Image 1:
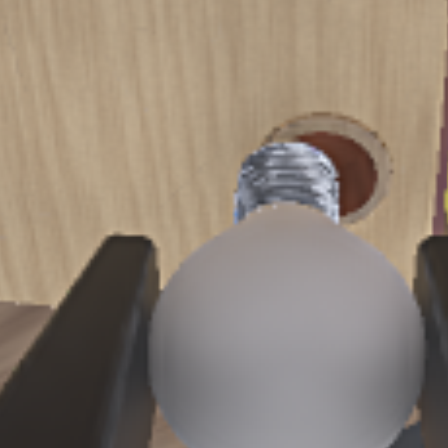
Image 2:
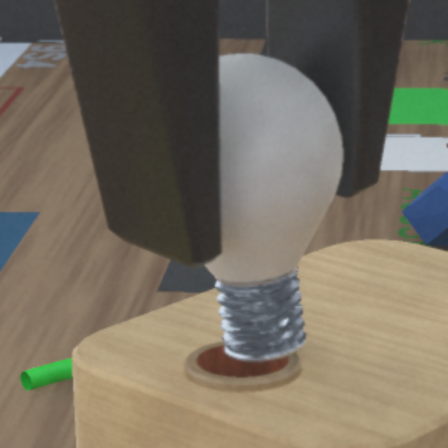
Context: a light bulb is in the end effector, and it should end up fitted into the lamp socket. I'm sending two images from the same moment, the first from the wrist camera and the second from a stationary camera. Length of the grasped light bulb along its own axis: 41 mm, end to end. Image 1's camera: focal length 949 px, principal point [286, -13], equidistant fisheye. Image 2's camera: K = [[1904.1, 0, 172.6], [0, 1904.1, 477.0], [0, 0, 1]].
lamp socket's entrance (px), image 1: [323, 176]
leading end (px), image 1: [286, 176]
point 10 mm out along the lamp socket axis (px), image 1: [319, 227]
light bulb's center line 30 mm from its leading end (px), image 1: [286, 370]
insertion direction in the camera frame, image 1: [0.08, -0.40, 0.91]
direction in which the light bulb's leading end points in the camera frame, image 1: [0.00, -0.47, 0.88]
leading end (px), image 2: [265, 347]
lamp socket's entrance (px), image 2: [242, 360]
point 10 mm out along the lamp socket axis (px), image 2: [241, 292]
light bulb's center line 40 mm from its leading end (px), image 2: [230, 66]
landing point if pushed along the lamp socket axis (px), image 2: [265, 352]
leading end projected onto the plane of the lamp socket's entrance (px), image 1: [287, 173]
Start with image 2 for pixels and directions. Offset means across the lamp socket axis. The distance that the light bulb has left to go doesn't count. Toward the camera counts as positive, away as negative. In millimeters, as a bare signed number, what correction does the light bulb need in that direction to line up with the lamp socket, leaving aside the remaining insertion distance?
3
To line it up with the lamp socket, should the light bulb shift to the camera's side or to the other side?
the camera's side
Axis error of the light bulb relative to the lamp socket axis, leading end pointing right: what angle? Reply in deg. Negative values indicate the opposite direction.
+6.4
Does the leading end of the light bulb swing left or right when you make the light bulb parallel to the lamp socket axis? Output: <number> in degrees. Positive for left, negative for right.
+6.4
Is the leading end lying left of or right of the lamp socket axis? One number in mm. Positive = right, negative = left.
+3
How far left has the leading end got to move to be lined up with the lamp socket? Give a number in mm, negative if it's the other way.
+3
